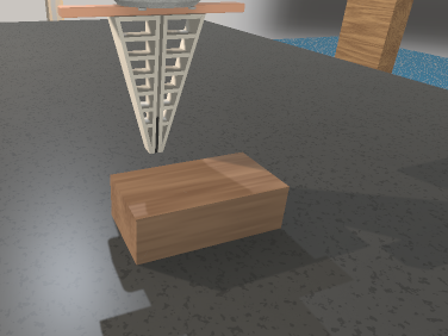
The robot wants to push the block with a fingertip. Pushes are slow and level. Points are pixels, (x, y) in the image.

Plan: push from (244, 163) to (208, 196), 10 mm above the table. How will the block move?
It slides, and turns clockwise by about 10° (seen from above).
